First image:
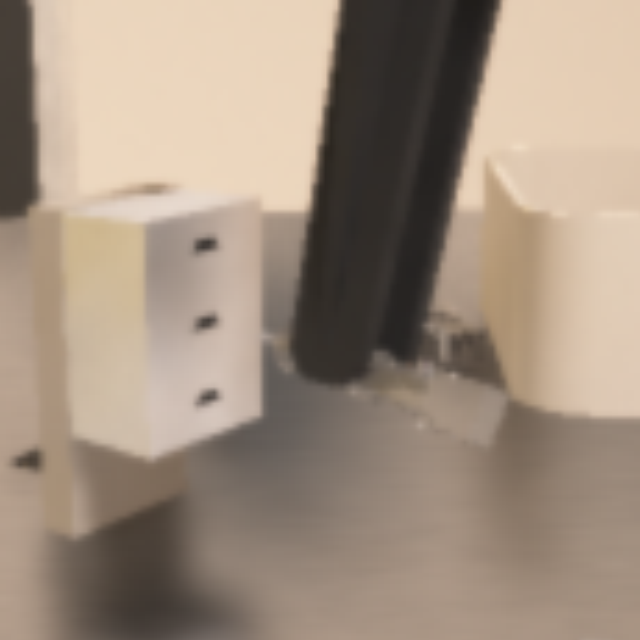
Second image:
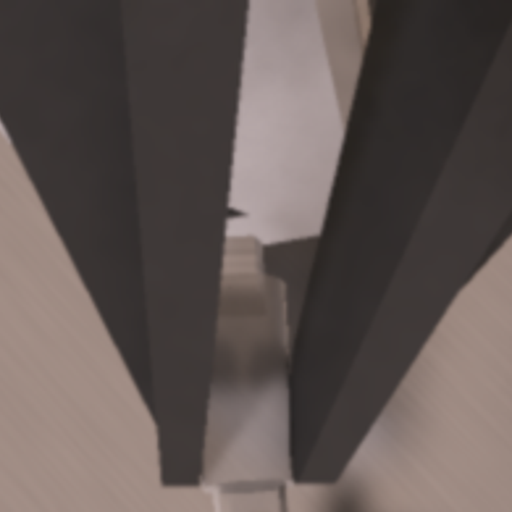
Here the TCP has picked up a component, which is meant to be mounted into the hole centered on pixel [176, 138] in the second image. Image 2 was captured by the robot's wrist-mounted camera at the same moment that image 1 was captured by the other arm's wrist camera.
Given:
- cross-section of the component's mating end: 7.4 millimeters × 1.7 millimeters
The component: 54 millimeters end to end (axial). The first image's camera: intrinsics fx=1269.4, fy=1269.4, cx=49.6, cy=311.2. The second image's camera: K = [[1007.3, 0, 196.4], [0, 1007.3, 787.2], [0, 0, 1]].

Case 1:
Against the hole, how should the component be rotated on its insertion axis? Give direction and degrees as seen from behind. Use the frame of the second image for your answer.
Anticlockwise 23°

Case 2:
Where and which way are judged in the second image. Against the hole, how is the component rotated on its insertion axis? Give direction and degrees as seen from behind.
Clockwise 23°

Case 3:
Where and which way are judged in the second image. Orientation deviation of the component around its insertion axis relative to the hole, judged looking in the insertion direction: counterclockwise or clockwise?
clockwise

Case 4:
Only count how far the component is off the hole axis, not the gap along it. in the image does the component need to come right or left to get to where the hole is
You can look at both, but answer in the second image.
left

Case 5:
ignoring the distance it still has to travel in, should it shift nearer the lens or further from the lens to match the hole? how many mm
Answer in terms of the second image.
nearer the lens, 1.1 mm

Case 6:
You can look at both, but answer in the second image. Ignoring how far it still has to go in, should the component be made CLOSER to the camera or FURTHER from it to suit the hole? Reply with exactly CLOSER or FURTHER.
CLOSER

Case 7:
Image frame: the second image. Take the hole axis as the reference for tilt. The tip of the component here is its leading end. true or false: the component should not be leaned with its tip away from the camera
false

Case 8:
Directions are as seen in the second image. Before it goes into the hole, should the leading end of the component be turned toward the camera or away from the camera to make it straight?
away

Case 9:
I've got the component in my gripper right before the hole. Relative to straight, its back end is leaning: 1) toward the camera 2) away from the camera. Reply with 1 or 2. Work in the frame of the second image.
2

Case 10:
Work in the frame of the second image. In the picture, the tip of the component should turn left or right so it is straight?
right
